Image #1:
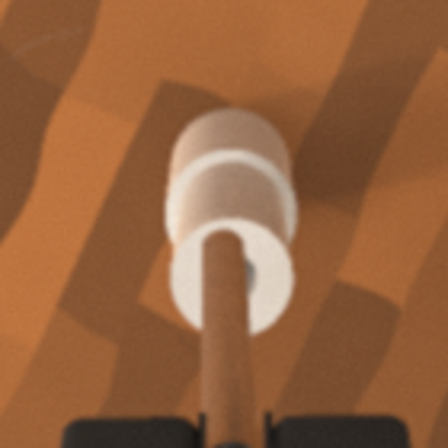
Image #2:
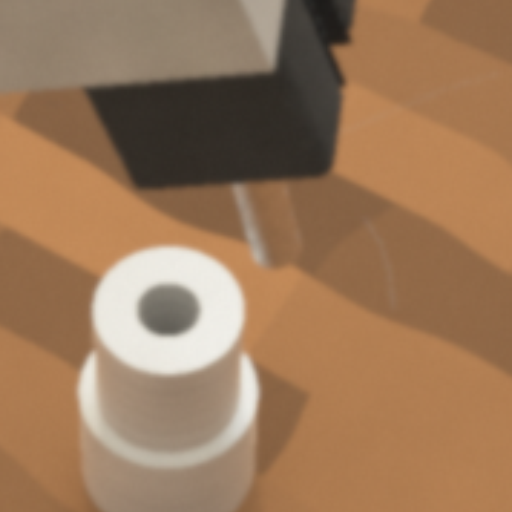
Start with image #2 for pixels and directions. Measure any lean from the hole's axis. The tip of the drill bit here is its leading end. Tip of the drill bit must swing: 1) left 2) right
1

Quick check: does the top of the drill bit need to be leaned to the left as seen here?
No.

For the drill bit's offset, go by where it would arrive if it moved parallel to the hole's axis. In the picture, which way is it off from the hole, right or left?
right

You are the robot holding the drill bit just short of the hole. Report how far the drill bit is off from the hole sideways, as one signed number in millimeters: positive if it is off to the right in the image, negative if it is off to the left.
+12.8 mm
